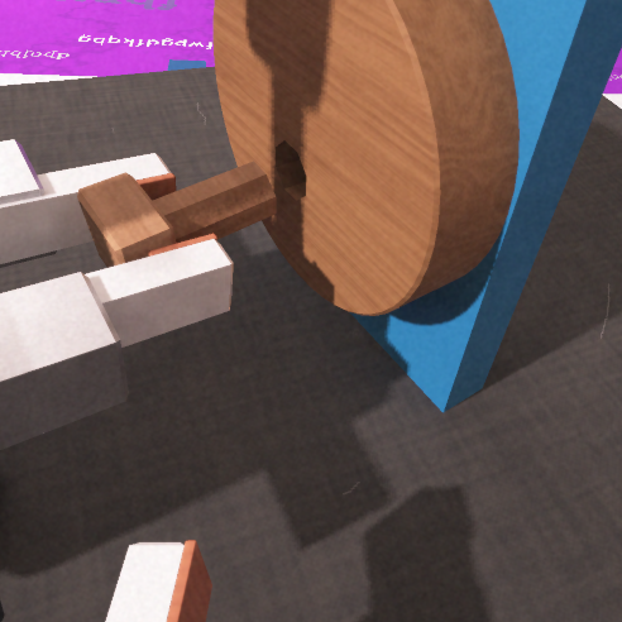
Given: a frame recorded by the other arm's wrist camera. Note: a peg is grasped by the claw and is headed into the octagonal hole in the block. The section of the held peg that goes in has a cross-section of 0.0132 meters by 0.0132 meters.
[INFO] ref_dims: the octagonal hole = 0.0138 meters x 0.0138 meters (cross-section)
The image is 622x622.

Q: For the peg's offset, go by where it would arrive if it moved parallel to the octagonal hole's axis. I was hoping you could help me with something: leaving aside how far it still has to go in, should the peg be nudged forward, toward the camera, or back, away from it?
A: forward
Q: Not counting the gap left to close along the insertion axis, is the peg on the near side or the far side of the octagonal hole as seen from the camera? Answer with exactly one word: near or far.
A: far
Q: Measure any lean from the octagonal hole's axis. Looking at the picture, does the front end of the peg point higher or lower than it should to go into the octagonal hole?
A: higher
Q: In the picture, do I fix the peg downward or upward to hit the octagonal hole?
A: Fix it upward in the picture.
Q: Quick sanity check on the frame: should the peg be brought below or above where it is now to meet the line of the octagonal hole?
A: Above
